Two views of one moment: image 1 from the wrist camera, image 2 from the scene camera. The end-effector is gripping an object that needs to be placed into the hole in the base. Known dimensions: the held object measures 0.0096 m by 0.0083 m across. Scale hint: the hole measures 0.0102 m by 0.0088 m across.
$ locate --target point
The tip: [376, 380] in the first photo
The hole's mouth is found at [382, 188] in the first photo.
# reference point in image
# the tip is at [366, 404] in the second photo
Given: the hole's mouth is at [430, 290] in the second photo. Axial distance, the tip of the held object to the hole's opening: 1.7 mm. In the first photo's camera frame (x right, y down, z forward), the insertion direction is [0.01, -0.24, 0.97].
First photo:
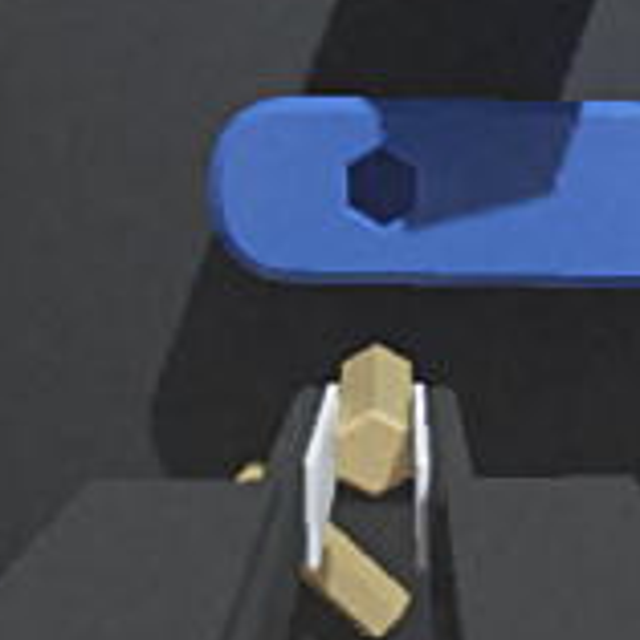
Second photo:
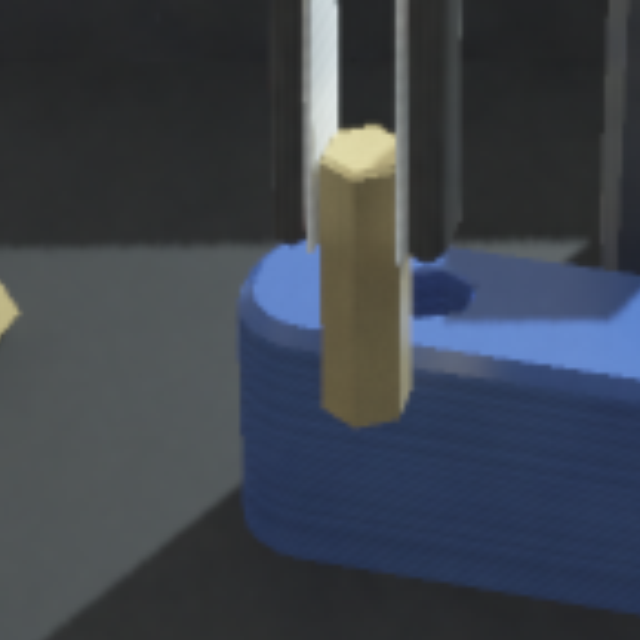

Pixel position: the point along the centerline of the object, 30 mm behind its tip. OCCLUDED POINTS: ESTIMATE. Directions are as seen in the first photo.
[374, 446]

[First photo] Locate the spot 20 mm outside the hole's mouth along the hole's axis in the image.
[379, 194]

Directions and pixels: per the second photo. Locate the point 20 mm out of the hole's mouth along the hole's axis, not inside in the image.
[431, 141]

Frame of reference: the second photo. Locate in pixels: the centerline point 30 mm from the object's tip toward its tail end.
[365, 174]

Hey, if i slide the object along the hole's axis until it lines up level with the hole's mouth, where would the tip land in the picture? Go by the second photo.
[366, 416]

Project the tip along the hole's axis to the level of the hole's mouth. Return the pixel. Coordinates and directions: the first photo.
[377, 377]

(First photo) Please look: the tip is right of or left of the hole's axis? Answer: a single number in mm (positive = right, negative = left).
-0.7

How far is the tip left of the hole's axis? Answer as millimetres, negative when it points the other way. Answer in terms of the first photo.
0.7

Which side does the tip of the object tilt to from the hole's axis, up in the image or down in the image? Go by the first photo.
up

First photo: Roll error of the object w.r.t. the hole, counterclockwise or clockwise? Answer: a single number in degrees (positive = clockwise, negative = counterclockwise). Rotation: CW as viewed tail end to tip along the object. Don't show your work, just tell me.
-1

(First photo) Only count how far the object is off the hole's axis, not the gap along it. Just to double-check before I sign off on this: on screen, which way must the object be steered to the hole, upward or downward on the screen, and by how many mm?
Upward, 24.1 mm
